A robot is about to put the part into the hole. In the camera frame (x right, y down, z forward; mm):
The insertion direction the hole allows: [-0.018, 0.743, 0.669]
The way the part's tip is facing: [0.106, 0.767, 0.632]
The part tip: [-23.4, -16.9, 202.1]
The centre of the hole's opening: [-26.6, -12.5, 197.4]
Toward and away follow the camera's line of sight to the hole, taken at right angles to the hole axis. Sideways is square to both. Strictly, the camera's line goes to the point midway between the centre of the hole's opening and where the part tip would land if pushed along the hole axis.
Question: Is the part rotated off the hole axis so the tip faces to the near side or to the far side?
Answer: near side
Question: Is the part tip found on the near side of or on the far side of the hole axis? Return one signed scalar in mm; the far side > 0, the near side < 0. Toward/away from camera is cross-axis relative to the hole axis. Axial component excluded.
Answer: 5.9
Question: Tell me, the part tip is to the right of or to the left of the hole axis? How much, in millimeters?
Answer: right, 4.1 mm
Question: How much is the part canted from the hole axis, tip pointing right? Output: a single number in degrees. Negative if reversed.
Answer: 7
